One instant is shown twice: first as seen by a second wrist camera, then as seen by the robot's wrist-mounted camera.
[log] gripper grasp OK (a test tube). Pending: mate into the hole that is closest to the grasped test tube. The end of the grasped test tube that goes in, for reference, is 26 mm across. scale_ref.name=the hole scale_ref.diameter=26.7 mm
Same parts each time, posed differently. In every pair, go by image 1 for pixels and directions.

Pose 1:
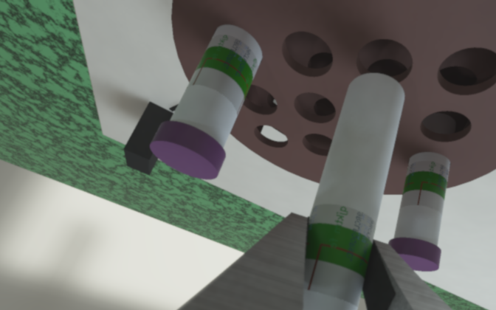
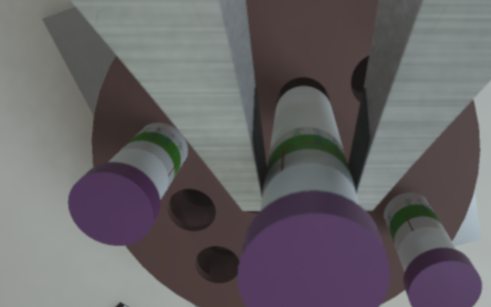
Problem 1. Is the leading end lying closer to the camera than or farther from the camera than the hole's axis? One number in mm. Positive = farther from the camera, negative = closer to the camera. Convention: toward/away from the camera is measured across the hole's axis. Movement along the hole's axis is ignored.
0.0
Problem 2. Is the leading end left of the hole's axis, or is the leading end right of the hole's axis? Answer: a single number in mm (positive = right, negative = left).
0.0
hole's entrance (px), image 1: (383, 64)
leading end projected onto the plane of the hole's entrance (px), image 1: (383, 64)

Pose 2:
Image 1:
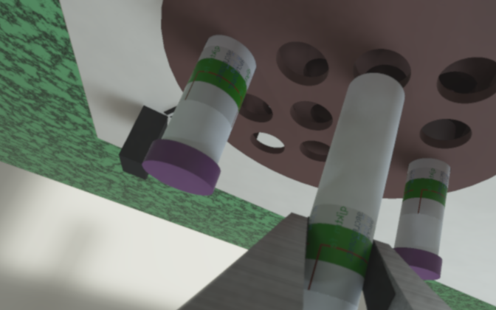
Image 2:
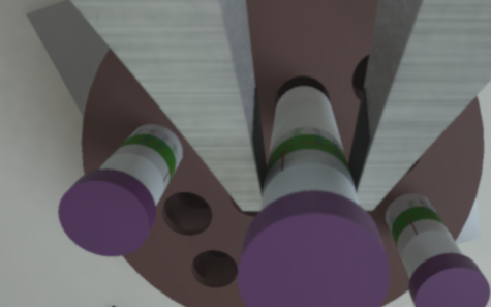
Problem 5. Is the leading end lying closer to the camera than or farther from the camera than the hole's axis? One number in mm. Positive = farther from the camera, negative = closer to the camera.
1.9
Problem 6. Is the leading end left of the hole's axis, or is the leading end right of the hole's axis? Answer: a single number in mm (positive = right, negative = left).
-0.2
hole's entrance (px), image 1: (381, 73)
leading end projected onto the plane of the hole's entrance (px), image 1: (380, 76)

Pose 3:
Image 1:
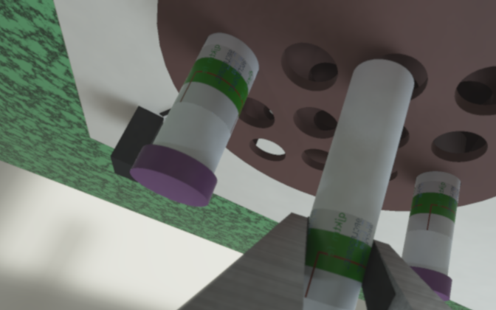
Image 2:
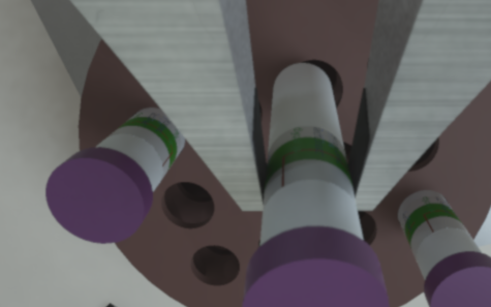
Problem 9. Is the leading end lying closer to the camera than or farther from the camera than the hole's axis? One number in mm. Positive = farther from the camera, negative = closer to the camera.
-1.1
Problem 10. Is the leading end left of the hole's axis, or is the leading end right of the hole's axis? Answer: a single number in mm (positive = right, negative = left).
-4.9
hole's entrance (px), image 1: (394, 80)
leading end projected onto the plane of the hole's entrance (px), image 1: (383, 76)

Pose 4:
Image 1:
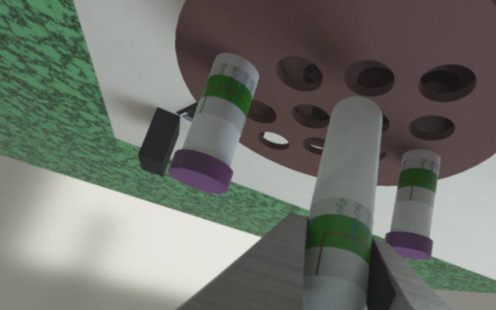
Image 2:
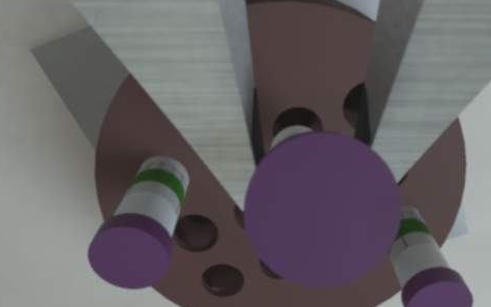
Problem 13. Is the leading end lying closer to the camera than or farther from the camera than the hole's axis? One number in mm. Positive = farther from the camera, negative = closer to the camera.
1.7
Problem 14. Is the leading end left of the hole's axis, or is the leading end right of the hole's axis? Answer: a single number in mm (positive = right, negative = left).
-2.0
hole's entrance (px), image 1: (368, 79)
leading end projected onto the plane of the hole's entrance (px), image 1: (364, 81)

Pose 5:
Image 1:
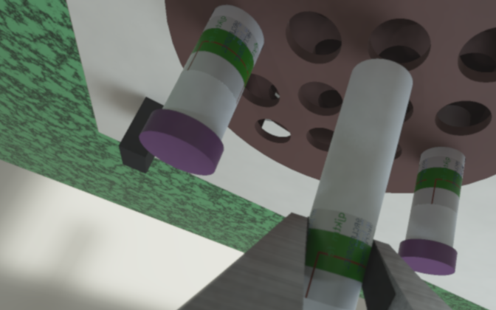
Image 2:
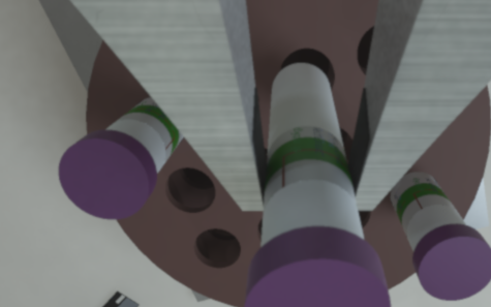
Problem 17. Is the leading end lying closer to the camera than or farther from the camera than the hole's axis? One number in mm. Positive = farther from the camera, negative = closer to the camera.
2.3
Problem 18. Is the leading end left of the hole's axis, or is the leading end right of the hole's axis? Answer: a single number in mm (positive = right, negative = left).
-3.5
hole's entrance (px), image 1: (398, 47)
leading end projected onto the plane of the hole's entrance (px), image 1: (388, 50)

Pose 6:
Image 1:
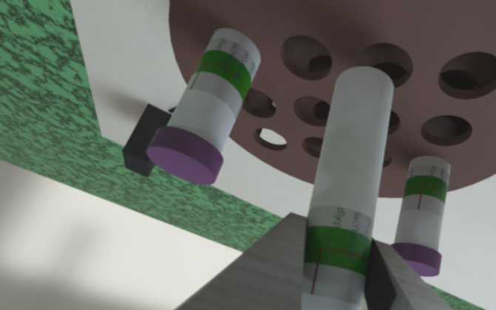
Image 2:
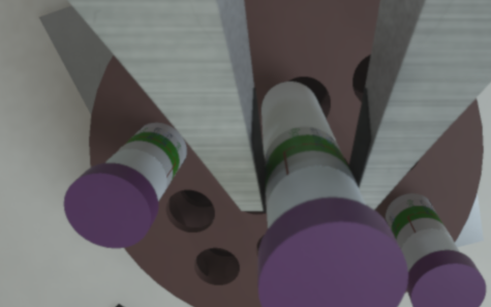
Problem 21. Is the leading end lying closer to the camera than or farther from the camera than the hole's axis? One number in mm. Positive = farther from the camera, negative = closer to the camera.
-2.2
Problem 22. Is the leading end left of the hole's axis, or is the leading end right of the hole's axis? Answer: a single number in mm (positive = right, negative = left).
-6.3
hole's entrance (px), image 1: (383, 68)
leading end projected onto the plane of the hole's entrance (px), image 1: (371, 61)
